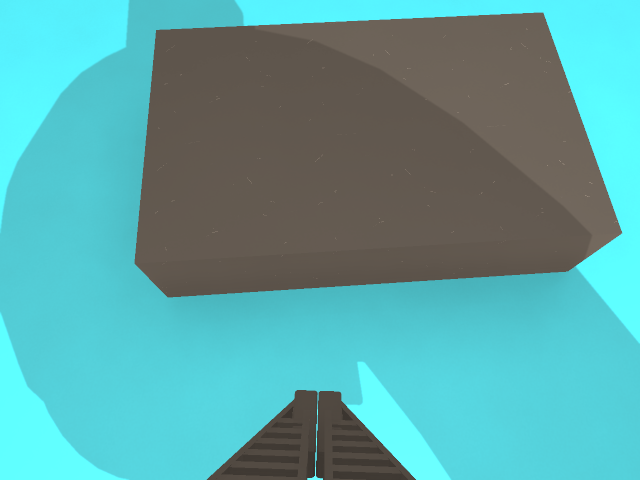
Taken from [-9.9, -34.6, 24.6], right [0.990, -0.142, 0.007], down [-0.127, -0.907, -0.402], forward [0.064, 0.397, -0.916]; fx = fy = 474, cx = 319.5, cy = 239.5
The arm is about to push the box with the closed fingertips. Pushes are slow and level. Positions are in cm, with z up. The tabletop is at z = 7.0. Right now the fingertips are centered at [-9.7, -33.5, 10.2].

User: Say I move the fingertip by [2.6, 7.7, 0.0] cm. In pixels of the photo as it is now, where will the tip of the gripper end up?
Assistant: [359, 165]

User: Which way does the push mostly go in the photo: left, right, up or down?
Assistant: up

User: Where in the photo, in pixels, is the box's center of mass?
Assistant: [361, 150]

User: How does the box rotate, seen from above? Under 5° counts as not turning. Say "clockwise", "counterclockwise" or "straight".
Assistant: straight

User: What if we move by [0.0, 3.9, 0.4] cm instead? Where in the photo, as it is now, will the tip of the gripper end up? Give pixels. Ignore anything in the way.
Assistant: [300, 271]

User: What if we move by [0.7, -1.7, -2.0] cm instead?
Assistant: [348, 460]
